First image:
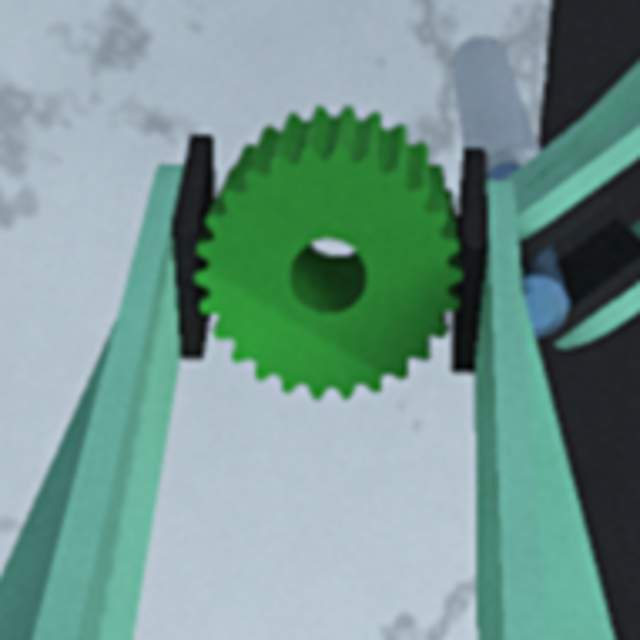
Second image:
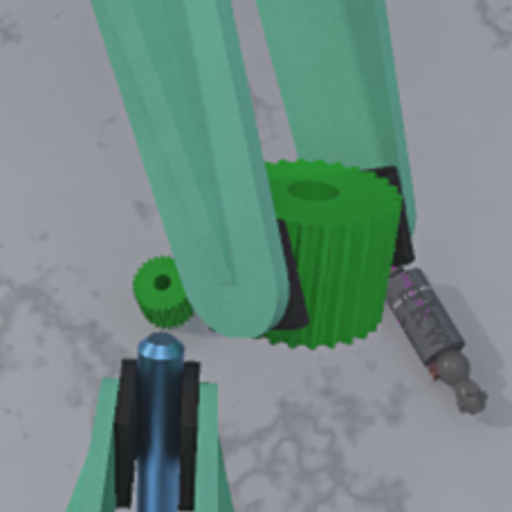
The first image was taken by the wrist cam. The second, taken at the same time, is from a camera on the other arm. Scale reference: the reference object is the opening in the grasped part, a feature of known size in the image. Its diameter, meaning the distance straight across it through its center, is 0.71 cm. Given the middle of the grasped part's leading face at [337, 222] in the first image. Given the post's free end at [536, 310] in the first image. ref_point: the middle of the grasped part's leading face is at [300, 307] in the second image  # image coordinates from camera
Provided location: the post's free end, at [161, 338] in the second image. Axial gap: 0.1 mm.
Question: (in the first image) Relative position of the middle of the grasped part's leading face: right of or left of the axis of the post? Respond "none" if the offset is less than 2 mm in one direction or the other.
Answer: Left
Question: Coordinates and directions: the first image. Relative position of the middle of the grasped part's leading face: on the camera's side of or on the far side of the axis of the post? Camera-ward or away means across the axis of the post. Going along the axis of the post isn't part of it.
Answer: Camera's side
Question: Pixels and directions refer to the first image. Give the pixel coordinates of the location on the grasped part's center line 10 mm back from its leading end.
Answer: [332, 250]
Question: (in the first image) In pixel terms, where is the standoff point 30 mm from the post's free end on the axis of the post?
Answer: [562, 426]
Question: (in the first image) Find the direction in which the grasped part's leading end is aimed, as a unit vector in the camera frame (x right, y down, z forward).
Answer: [0.02, -0.34, 0.94]
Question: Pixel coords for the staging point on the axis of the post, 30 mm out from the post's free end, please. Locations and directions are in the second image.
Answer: [166, 127]
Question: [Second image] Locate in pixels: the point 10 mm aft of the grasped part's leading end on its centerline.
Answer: [307, 245]
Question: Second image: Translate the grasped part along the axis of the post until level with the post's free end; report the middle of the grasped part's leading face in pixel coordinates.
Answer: [300, 308]
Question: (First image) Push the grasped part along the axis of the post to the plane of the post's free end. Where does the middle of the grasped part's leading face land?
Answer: [337, 221]
